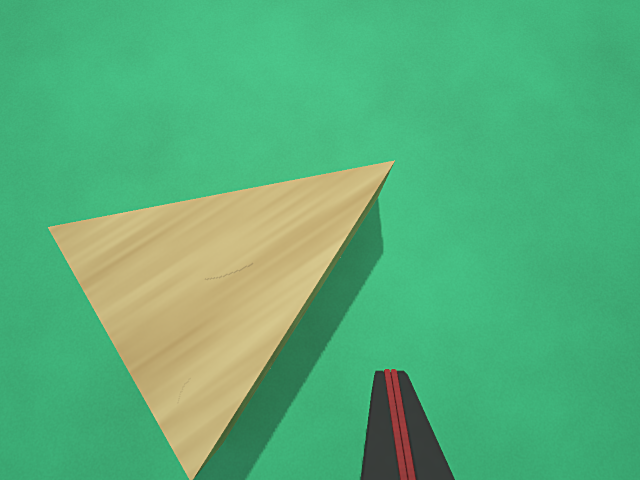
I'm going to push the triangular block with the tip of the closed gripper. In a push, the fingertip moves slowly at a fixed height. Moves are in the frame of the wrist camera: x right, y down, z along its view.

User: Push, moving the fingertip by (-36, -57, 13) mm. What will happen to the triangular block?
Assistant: It slides, and turns counterclockwise by about 40° (seen from above).
